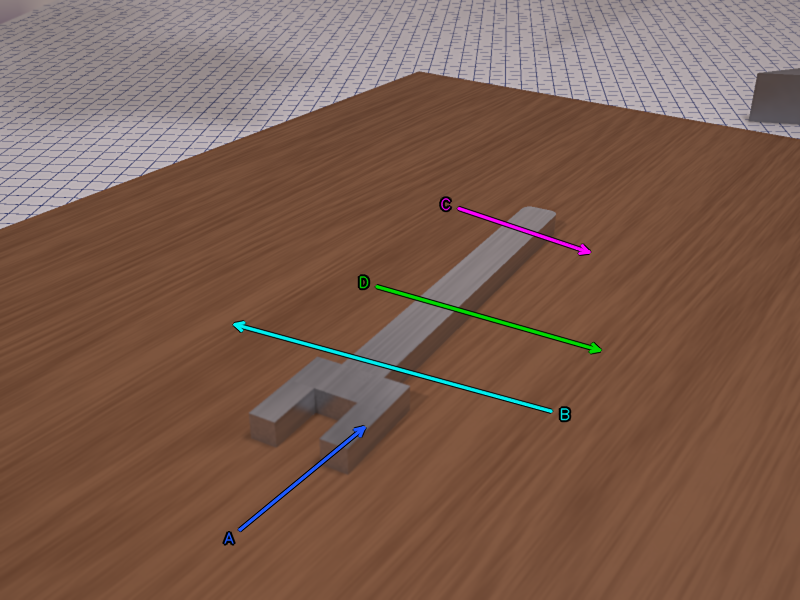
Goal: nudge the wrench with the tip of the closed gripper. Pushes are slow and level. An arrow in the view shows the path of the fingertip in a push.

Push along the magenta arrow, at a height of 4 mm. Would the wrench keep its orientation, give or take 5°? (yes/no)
no
